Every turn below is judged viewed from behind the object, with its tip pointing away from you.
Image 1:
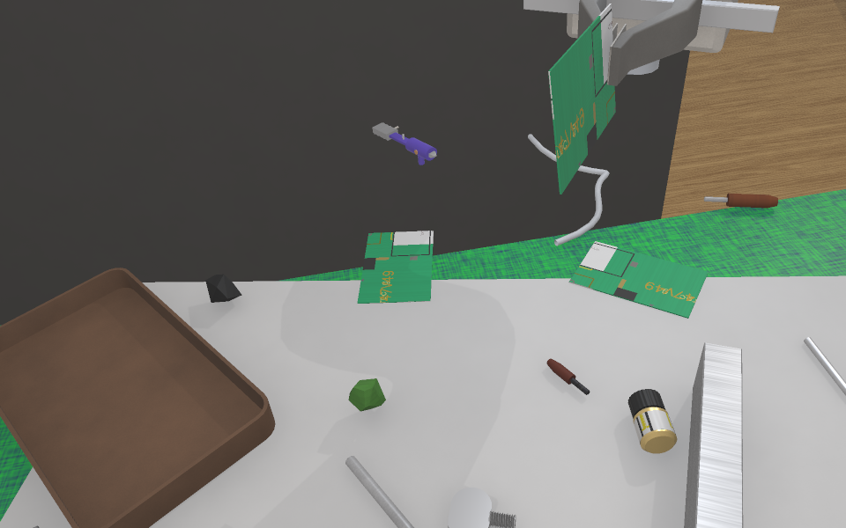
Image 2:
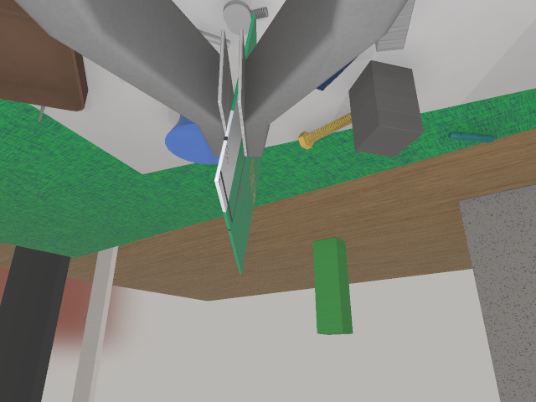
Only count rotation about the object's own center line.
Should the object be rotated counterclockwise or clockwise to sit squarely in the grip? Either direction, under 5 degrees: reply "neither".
counterclockwise
